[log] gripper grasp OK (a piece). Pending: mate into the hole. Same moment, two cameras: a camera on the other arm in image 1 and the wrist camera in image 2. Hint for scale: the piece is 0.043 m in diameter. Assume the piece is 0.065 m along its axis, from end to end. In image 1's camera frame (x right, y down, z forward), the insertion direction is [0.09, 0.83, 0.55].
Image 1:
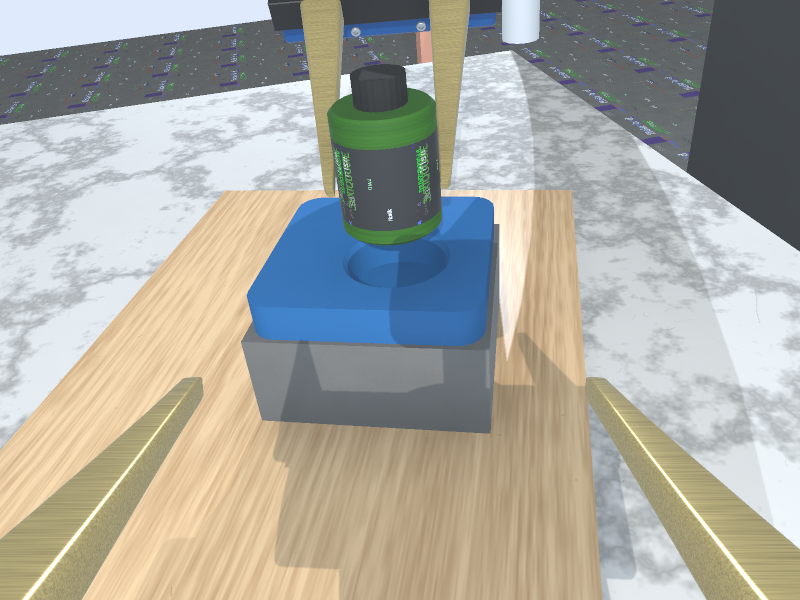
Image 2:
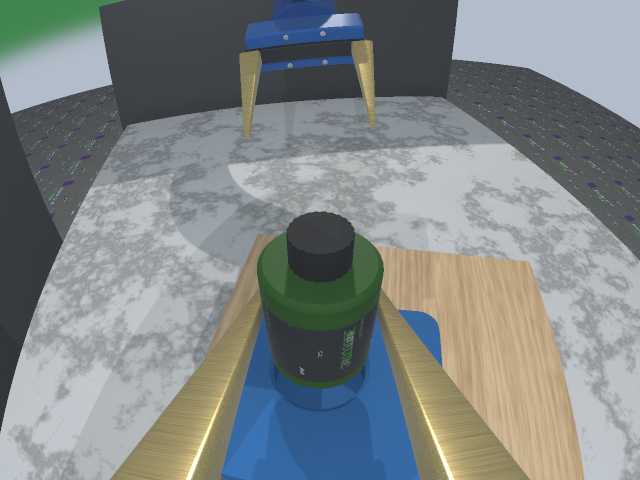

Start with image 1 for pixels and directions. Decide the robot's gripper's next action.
Shift the piece 0.8 mm to the near side. Then slide it straight in.

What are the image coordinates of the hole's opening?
(396, 257)

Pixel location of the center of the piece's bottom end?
(393, 223)

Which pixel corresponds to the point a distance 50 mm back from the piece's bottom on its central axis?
(381, 111)

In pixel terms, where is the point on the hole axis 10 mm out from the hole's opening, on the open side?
(394, 238)

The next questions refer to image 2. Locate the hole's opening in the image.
(319, 365)

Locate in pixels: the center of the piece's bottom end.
(319, 347)

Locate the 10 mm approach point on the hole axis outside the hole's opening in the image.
(319, 354)

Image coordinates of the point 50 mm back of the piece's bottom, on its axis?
(320, 266)

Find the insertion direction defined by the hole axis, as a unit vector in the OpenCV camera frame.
[0.00, 0.77, 0.64]

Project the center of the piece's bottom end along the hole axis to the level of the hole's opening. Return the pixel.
(319, 367)

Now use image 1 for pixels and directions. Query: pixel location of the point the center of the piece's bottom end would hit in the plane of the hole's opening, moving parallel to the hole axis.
(396, 256)

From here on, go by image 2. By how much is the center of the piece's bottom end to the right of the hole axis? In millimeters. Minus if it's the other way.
0.0
